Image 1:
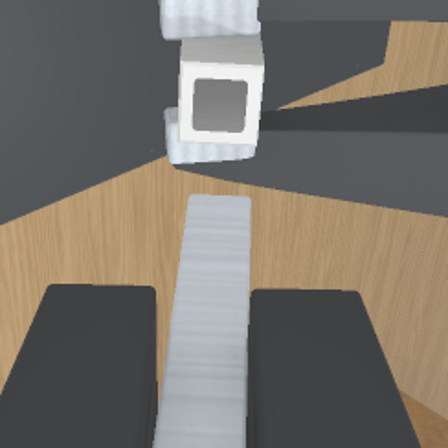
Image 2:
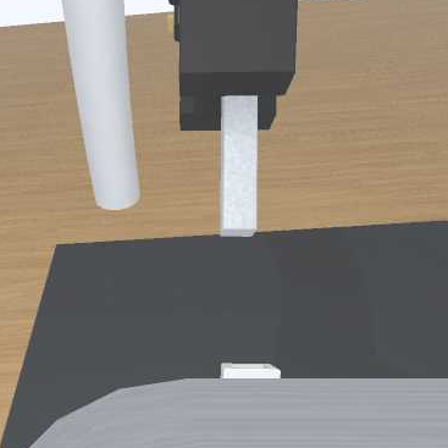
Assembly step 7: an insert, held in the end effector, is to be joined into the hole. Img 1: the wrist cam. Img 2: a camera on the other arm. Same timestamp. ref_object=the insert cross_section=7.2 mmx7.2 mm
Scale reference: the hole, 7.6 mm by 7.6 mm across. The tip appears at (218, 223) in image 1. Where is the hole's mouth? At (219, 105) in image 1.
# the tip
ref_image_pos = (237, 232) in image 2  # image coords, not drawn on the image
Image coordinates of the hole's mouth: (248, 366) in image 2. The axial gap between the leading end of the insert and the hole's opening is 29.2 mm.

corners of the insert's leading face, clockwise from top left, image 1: (188, 194), (251, 196), (248, 252), (187, 249)
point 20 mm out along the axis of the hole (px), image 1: (220, 167)
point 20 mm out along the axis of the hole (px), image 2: (250, 275)
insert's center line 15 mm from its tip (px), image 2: (238, 164)
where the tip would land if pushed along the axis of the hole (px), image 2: (235, 365)
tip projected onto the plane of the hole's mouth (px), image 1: (217, 125)

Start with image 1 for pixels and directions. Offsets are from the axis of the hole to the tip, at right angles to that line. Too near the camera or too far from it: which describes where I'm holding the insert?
Too far from it.

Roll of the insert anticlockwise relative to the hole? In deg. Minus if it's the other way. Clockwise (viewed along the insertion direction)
1.8

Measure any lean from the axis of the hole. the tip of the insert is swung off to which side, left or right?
right

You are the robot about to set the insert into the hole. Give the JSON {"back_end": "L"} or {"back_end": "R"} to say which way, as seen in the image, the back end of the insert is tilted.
{"back_end": "L"}

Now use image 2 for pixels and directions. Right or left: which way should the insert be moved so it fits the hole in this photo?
right

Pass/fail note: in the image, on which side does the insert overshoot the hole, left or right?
Left
